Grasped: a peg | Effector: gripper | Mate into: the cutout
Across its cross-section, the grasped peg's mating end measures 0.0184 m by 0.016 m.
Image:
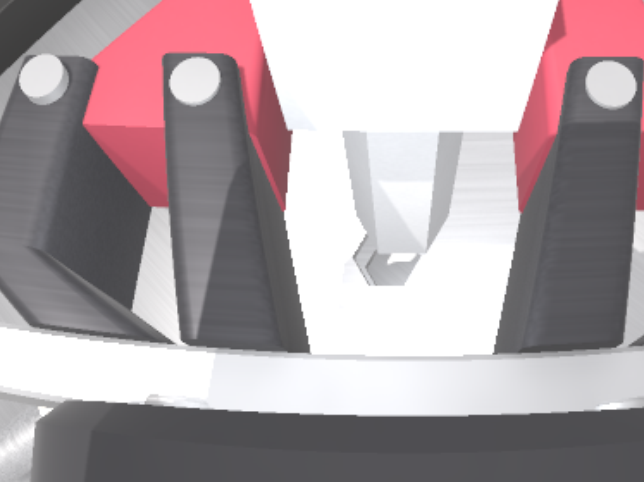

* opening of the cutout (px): [386, 256]
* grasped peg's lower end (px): [402, 215]
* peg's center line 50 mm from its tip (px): [402, 99]
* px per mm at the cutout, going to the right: 3.7
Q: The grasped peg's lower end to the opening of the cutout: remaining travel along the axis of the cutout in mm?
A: Unclear from nearly end-on: about 36 to 57 mm. A side view would settle it.
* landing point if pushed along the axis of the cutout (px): [421, 252]
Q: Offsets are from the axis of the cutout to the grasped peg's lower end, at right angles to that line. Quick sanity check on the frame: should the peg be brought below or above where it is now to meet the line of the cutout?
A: Below
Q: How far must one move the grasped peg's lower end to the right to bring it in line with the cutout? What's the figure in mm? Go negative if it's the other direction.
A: -9.5
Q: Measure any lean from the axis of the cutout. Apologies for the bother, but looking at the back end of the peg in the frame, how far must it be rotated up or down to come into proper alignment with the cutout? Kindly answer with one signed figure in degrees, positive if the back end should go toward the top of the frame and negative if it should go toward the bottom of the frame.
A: -8°
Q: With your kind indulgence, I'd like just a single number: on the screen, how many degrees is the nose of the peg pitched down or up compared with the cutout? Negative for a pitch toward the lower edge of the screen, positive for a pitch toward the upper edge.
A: -8°
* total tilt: 10 degrees
